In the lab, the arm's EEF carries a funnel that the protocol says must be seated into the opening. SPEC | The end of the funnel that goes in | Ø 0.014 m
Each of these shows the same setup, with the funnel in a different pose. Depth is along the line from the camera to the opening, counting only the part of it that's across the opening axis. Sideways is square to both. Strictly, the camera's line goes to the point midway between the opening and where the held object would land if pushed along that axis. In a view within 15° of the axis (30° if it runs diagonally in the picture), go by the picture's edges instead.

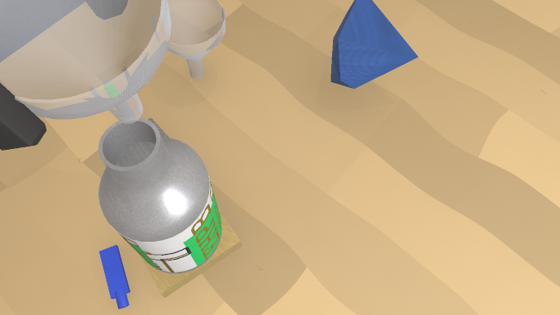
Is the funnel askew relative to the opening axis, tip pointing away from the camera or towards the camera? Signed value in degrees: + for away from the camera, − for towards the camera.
+14.5
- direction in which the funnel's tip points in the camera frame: [0.00, 0.28, 0.96]

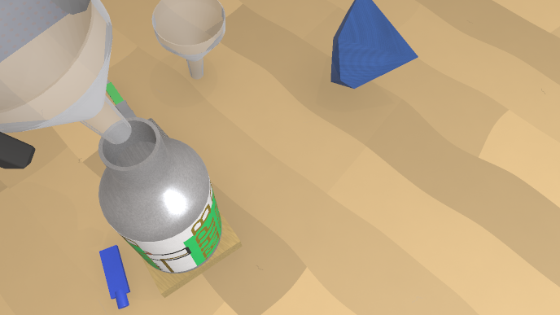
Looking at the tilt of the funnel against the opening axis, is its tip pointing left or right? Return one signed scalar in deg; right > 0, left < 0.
+10.2
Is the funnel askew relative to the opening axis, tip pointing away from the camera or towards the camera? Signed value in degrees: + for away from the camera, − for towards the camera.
+3.9
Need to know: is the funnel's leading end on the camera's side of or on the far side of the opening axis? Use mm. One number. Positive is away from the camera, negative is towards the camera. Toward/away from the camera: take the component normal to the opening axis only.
+1
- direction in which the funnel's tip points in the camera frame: [0.19, 0.36, 0.91]

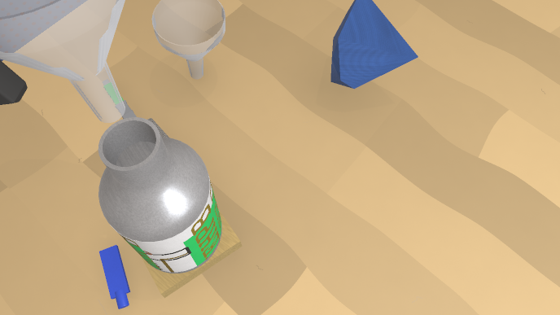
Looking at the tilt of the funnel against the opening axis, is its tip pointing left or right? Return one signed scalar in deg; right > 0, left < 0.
0.0
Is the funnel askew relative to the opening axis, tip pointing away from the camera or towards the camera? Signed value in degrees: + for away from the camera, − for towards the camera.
0.0
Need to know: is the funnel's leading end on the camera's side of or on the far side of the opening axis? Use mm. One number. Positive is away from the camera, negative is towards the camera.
0
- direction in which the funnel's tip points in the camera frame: [0.08, 0.51, 0.86]

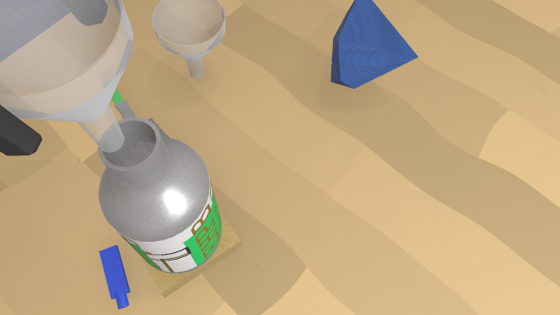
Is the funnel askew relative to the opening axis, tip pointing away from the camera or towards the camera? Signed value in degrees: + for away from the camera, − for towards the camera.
+2.2
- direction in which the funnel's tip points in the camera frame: [0.06, 0.48, 0.88]
